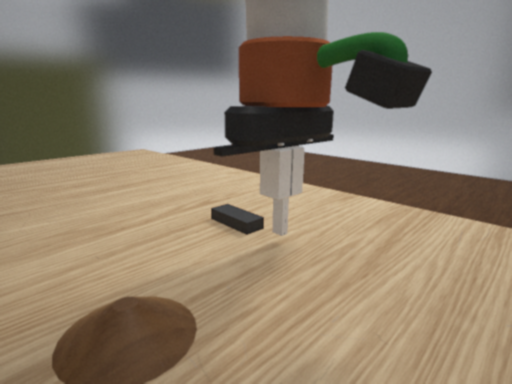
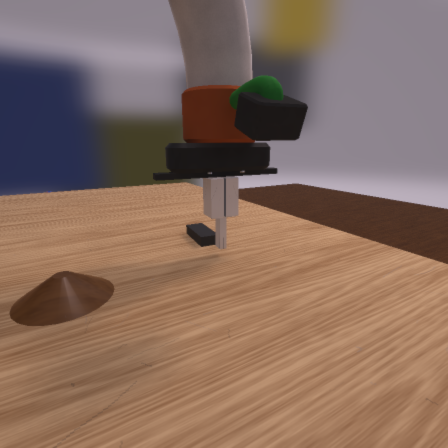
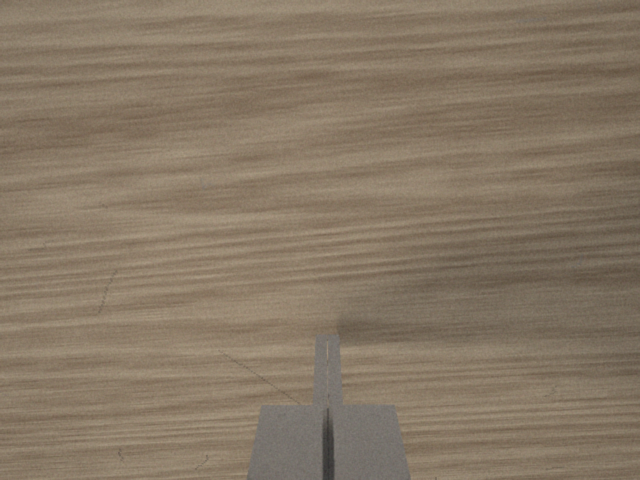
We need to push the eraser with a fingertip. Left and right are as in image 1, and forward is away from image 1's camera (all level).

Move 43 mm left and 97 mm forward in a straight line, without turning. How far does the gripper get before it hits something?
About 27 mm
